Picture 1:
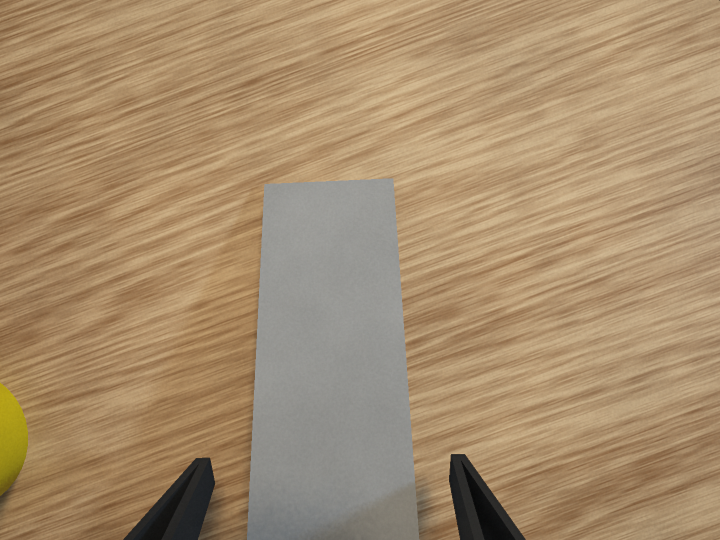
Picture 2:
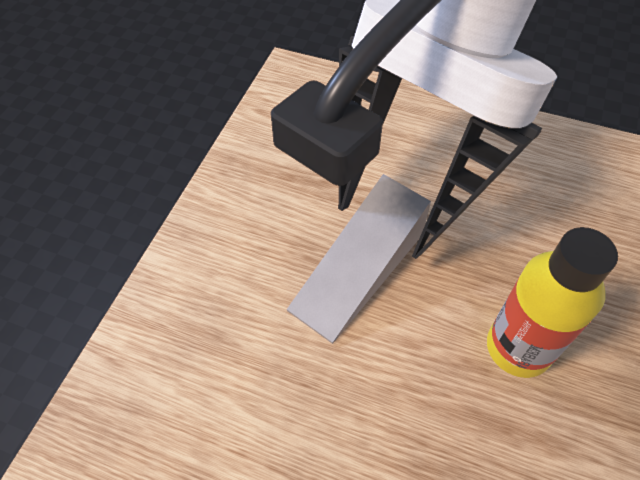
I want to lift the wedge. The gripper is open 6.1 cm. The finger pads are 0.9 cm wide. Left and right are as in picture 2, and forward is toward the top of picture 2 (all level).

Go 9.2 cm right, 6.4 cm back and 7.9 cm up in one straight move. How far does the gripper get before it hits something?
About 1.2 cm
